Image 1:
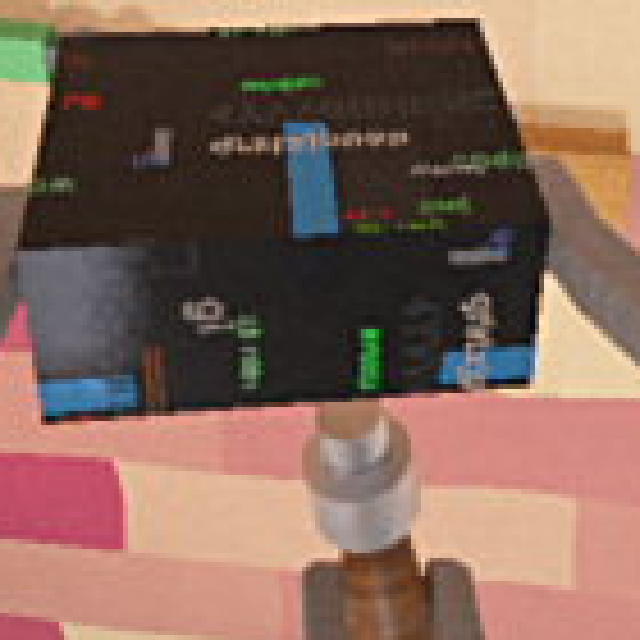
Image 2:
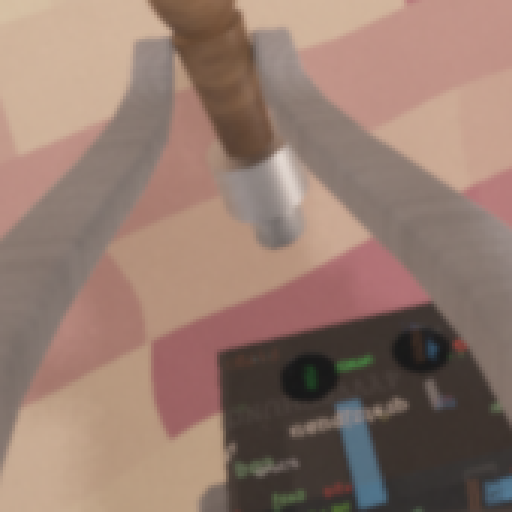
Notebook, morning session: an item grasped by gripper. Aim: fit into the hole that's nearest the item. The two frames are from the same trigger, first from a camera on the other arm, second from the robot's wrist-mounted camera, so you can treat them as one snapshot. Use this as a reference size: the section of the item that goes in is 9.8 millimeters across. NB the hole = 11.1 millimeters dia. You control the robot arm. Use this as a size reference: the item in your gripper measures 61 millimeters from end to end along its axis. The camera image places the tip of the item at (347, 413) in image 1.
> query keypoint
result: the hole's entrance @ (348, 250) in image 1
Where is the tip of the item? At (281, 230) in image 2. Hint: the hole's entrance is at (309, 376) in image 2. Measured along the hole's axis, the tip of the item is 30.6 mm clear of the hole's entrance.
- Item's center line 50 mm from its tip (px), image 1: (394, 631)
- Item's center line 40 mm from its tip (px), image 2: (210, 36)
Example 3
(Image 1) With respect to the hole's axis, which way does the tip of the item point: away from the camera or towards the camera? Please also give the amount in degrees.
Towards, 1°
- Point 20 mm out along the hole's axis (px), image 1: (346, 367)
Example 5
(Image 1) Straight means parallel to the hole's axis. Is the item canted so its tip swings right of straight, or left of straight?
Left
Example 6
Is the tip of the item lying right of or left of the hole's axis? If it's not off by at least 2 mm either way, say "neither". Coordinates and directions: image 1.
neither
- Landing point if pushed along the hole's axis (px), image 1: (350, 240)
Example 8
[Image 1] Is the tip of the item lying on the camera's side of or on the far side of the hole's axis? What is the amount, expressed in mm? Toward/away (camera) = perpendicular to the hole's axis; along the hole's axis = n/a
Far side, 2 mm
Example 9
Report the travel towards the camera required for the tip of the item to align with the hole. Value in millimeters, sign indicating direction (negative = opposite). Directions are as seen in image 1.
2
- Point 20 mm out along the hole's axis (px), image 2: (294, 286)
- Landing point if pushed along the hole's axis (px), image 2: (305, 369)
